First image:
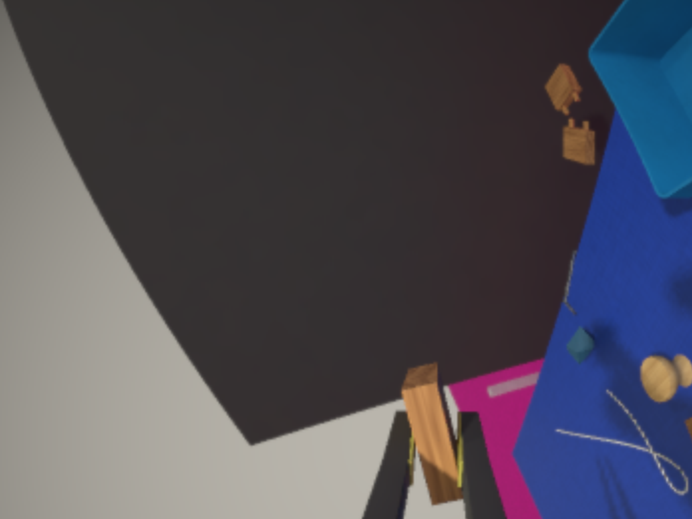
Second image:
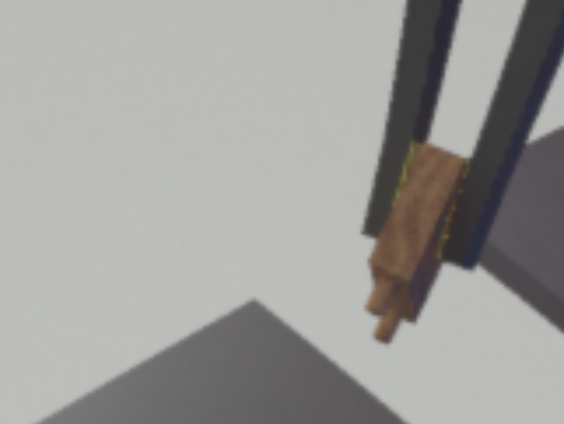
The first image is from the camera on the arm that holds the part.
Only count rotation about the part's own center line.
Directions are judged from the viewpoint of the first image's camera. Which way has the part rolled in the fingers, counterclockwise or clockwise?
Counterclockwise
